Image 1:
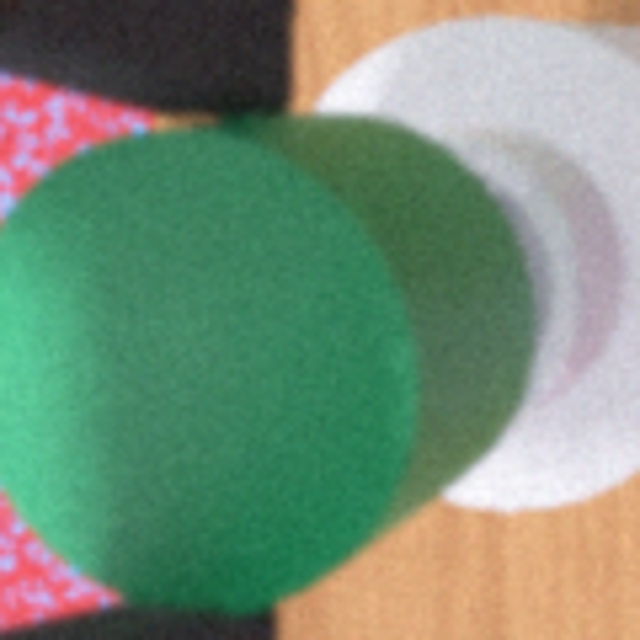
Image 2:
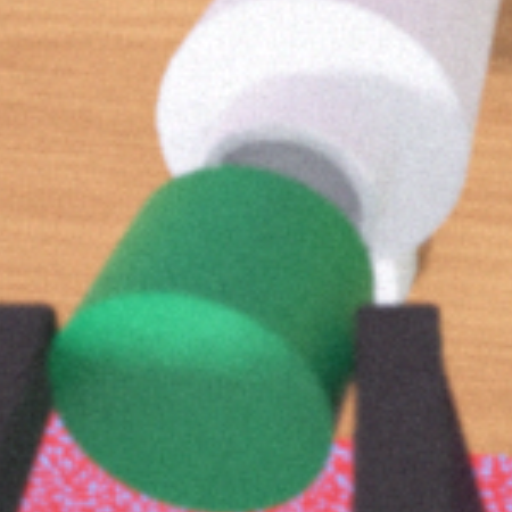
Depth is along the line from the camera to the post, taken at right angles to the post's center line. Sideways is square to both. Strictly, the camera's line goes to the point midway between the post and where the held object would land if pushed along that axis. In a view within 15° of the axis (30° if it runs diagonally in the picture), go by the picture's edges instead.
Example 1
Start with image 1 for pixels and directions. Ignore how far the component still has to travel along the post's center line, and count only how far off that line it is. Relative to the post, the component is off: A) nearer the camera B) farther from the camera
B
